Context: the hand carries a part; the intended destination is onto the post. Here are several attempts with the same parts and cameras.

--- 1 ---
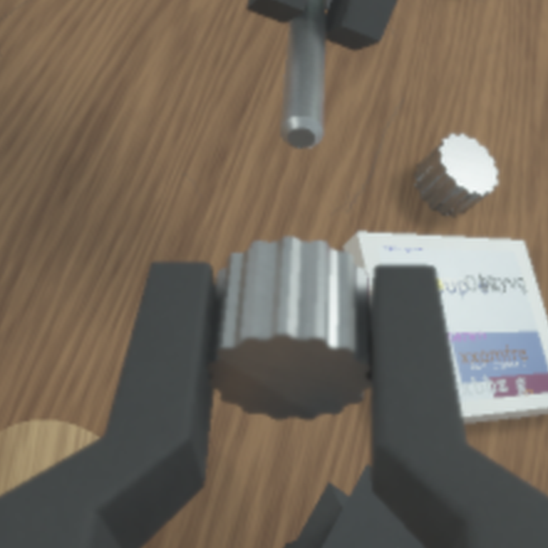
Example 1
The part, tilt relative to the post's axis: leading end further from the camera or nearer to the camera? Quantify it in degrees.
0°
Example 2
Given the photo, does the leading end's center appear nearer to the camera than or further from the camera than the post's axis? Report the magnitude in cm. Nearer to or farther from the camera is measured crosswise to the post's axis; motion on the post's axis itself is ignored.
0.00 cm
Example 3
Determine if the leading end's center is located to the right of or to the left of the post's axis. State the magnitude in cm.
0.00 cm

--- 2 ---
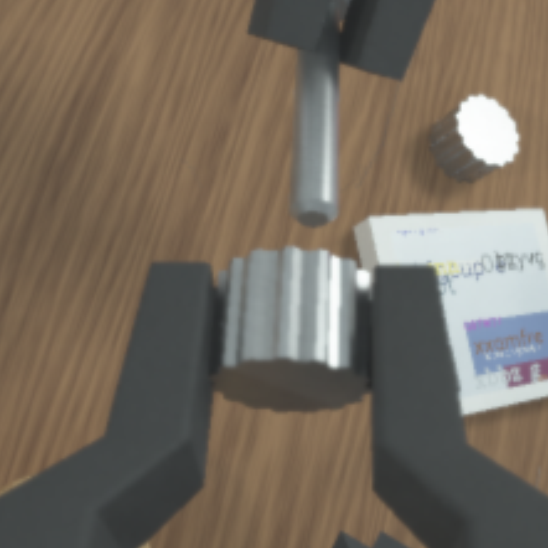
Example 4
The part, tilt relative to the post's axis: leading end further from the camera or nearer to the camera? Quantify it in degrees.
0°
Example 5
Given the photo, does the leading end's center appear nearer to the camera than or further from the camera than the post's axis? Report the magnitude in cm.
further, 0.01 cm
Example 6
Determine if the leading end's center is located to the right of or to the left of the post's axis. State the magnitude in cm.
left, 0.22 cm

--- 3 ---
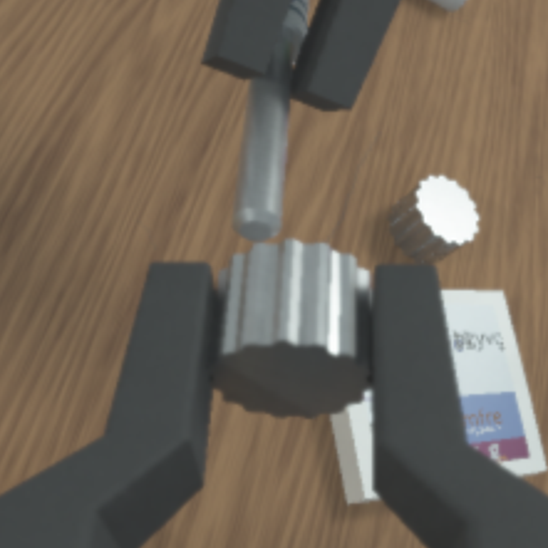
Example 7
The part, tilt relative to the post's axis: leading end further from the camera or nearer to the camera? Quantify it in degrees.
nearer, 2°
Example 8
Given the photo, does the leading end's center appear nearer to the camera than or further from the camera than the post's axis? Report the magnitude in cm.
further, 0.24 cm
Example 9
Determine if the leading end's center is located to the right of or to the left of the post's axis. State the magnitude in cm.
right, 0.57 cm

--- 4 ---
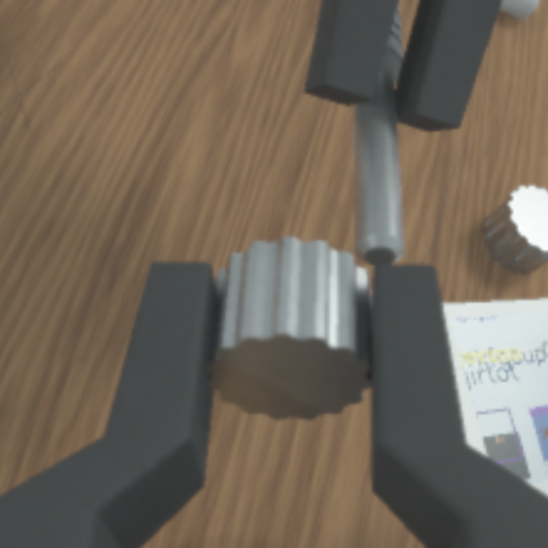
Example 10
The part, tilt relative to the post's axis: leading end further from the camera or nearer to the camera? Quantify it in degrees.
0°
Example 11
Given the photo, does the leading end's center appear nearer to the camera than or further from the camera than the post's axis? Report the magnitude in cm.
further, 0.03 cm
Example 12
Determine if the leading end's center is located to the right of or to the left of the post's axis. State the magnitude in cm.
left, 1.15 cm
